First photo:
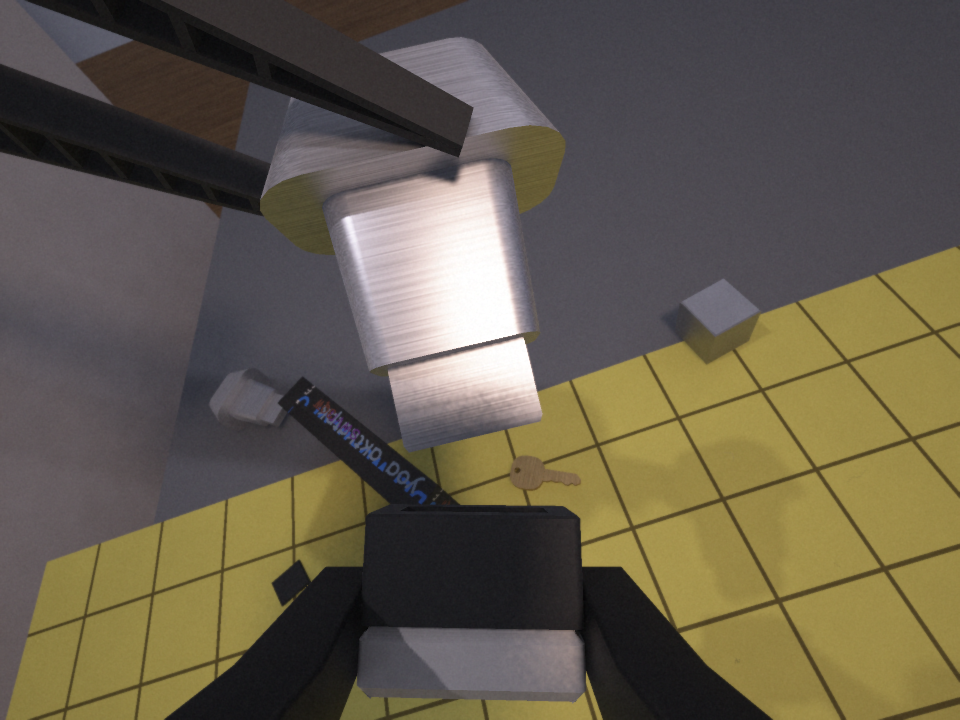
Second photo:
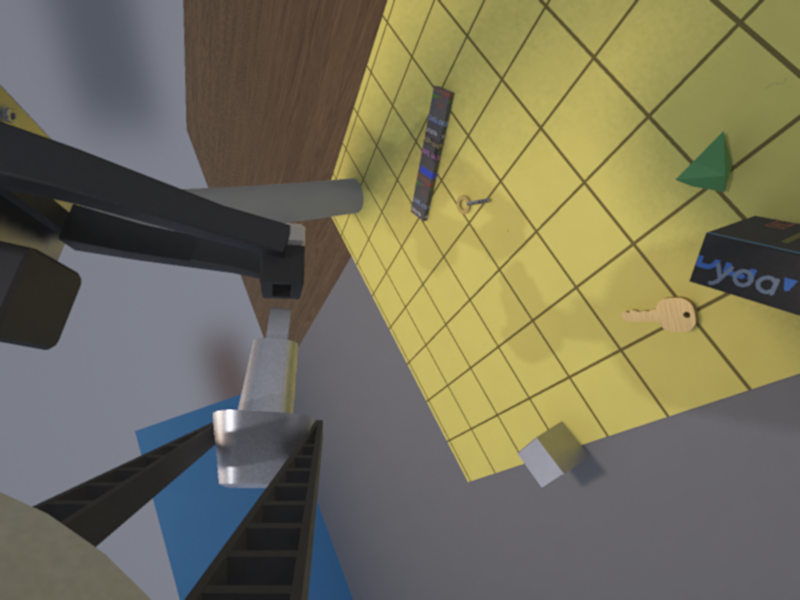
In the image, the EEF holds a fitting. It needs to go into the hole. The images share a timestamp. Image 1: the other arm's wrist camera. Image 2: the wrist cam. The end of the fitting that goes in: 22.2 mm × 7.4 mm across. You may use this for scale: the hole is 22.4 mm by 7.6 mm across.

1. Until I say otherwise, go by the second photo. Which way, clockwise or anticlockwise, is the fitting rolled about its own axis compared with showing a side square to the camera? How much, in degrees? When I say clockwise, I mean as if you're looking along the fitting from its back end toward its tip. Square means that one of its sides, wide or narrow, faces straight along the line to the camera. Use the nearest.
Anticlockwise, 2°
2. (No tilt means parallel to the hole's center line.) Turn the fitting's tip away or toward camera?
toward
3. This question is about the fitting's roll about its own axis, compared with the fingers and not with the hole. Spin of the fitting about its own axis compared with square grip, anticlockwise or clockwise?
Clockwise
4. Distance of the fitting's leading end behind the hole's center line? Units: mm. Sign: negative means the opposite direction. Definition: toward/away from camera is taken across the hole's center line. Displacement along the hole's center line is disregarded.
0
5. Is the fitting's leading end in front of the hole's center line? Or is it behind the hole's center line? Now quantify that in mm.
0 mm
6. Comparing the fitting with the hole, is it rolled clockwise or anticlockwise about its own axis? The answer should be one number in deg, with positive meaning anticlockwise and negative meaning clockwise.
1
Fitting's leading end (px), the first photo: [475, 435]
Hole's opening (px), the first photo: [474, 509]
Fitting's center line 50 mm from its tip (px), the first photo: [410, 155]
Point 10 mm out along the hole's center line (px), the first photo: [475, 445]
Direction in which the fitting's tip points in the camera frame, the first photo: [0.23, 0.97, -0.11]
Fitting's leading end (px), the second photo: [280, 319]
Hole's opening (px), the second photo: [281, 291]
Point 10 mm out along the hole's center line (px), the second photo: [280, 315]
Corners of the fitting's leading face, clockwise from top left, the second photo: [271, 307], [290, 309], [288, 329], [271, 327]
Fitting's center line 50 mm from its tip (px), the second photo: [261, 450]
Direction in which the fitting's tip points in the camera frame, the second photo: [0.00, -0.90, 0.45]
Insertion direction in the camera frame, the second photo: [-0.03, -0.98, 0.21]
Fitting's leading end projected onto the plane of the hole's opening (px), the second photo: [281, 291]
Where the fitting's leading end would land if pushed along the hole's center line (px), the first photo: [474, 509]
